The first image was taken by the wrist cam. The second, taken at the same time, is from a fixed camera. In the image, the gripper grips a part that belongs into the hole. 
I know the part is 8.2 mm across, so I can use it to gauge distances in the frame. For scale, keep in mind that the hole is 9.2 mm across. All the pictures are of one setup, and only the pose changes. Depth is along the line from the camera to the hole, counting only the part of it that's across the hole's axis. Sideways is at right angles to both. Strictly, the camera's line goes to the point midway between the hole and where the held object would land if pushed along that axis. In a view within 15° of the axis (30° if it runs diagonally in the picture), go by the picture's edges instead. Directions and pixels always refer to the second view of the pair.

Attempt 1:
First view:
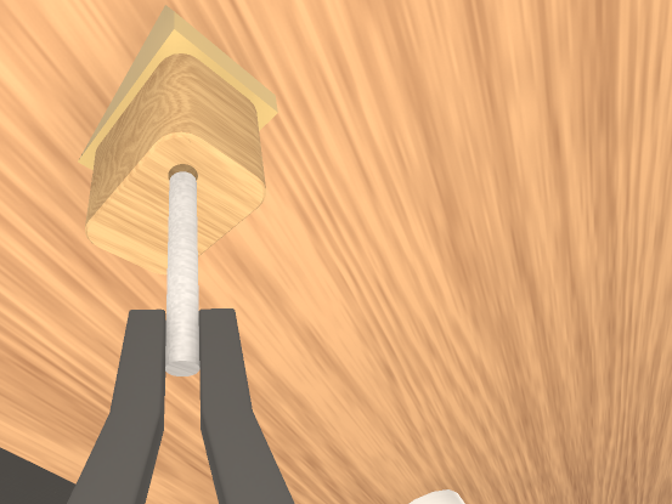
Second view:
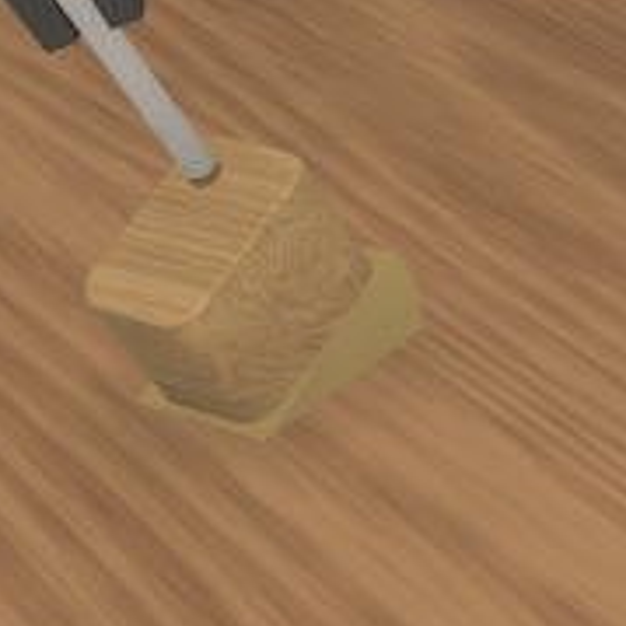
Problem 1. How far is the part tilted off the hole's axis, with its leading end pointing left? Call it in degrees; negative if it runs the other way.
0
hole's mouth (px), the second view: x=205, y=174

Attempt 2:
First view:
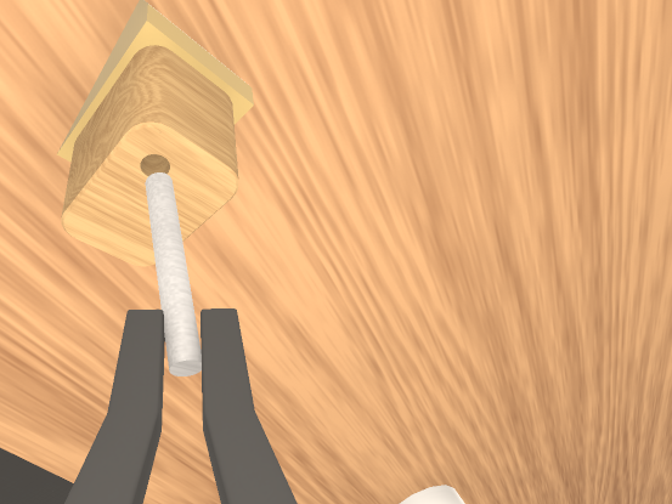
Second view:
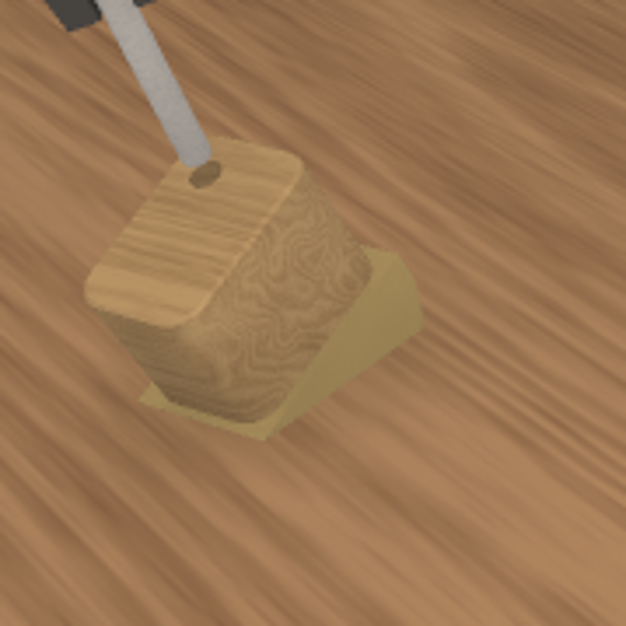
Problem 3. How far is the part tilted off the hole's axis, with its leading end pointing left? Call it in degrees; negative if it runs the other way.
7
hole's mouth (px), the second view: x=205, y=174

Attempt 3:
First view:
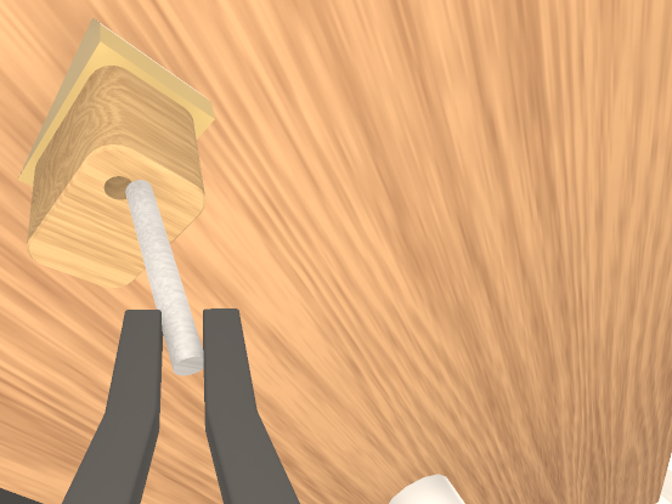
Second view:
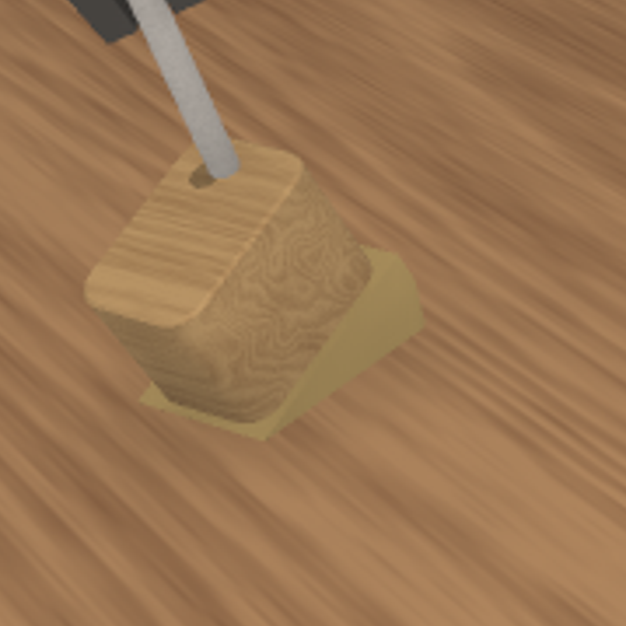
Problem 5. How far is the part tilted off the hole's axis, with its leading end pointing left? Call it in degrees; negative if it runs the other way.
9
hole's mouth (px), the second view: x=205, y=174

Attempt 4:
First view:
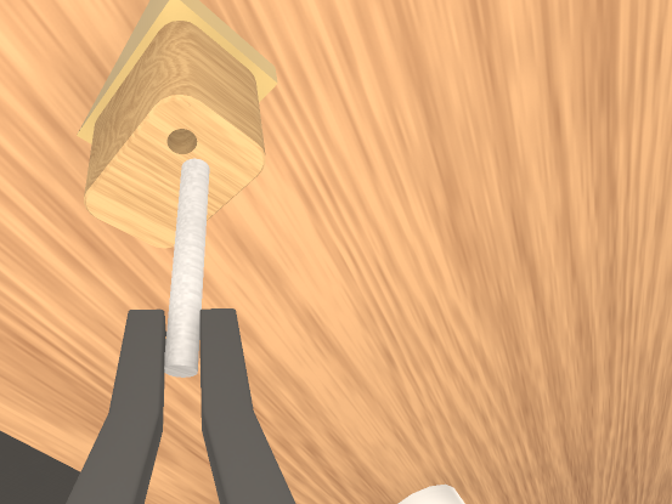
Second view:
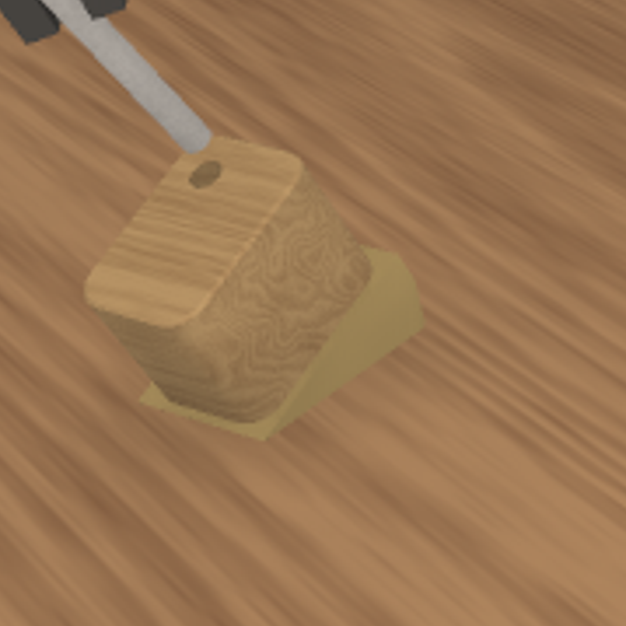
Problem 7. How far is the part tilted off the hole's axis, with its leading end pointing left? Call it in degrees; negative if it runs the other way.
-6
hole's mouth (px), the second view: x=205, y=174

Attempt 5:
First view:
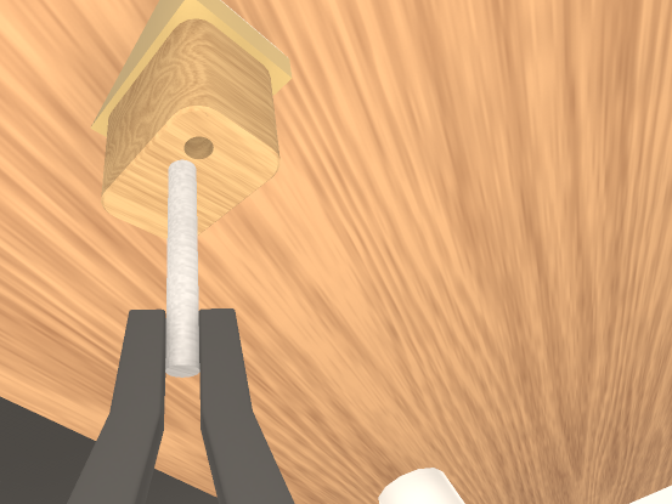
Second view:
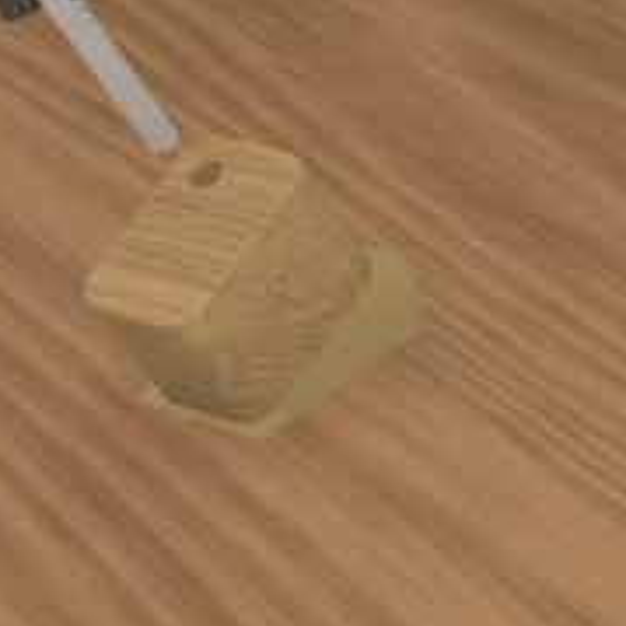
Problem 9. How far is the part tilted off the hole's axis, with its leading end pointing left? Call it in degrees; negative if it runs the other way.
0
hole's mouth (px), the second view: x=205, y=174
